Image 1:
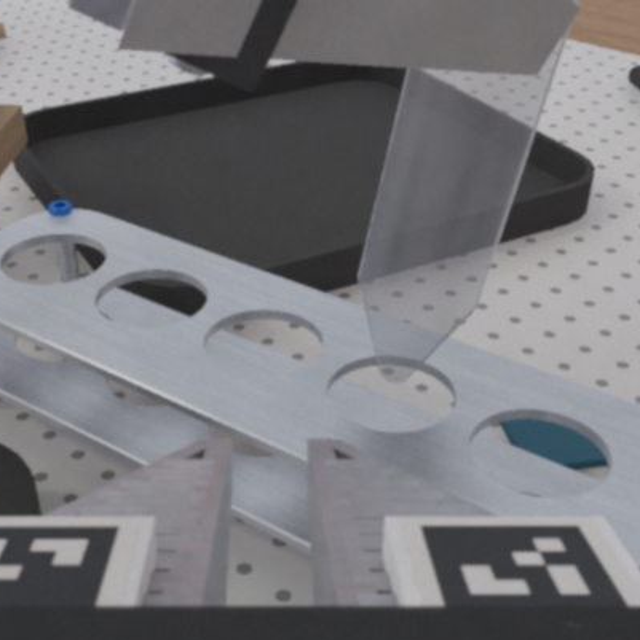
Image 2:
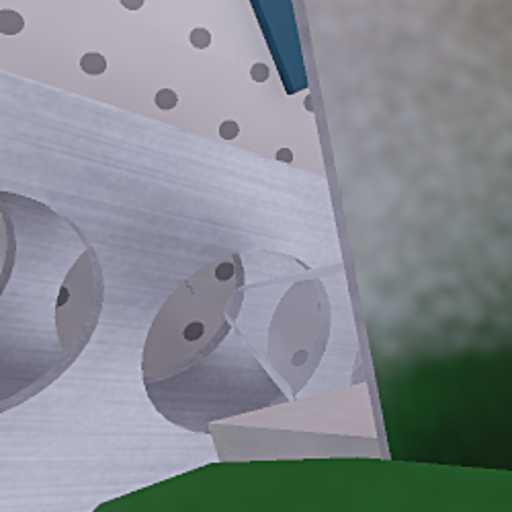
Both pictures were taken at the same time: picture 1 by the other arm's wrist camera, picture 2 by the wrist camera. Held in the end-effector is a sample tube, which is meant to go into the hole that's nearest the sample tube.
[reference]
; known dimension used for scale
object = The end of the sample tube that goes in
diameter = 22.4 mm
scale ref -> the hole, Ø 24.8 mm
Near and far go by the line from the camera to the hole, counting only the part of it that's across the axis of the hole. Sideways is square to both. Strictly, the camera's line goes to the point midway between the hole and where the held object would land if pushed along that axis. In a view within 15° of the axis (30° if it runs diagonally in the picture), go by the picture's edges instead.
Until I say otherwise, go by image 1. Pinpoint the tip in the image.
(393, 374)
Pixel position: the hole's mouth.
(391, 392)
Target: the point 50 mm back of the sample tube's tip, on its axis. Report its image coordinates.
(461, 133)
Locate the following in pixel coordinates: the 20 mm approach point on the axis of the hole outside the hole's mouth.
(398, 302)
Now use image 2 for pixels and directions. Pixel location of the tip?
(243, 306)
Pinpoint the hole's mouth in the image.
(245, 341)
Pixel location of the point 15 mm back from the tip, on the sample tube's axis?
(334, 333)
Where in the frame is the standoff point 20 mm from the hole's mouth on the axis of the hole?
(344, 389)
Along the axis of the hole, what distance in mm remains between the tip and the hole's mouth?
0.5 mm
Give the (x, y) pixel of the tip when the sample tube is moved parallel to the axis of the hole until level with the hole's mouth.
(241, 305)
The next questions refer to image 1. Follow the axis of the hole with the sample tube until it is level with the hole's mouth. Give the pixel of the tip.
(393, 376)
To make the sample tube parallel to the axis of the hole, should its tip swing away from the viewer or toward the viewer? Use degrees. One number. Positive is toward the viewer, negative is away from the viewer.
1
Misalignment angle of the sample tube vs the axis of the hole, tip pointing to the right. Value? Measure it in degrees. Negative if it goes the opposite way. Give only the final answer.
-9
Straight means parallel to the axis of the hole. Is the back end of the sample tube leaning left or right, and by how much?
Right, 9°
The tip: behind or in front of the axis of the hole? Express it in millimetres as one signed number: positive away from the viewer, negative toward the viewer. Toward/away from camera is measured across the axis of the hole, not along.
5.2
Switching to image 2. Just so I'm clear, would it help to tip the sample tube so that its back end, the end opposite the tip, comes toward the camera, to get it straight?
Yes
